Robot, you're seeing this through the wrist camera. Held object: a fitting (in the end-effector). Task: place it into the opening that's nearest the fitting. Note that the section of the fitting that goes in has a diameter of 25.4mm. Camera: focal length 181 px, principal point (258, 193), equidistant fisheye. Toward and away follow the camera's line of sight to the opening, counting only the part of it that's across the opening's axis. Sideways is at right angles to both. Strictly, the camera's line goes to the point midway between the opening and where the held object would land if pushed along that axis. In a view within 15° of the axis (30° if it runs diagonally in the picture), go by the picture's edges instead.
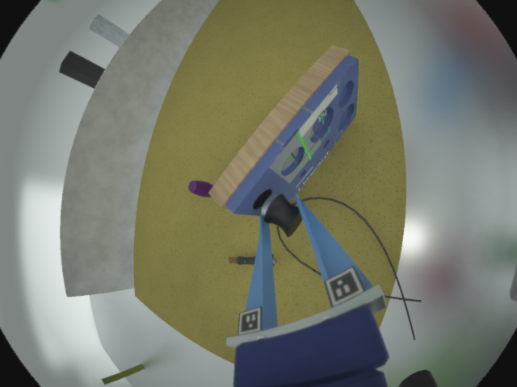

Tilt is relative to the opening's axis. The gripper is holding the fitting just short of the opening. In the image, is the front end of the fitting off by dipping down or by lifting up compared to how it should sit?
down
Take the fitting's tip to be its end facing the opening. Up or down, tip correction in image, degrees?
Up 10°
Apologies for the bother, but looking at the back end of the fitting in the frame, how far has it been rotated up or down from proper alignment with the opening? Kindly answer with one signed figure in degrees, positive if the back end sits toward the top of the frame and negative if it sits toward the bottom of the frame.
+10°
